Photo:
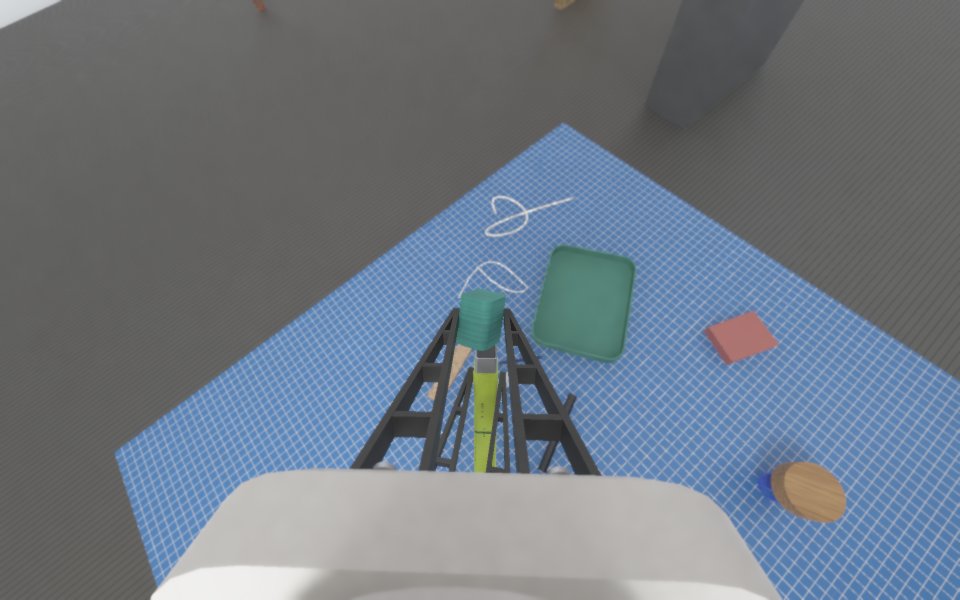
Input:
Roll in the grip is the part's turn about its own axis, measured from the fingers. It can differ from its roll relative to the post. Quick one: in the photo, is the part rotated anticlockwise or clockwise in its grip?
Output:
It's rotated clockwise in its grip.

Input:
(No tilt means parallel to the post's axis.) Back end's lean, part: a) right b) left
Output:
a

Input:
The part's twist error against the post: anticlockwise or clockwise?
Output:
The twist error is clockwise.

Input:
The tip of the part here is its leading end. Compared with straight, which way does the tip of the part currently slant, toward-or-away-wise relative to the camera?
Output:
Toward the camera

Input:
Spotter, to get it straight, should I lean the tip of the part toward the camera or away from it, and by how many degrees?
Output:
Away from the camera, 8°

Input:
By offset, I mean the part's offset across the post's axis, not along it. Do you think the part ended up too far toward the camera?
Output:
Yes

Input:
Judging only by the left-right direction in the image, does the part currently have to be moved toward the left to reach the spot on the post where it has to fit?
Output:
No

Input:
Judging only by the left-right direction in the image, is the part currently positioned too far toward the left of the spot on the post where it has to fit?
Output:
Yes
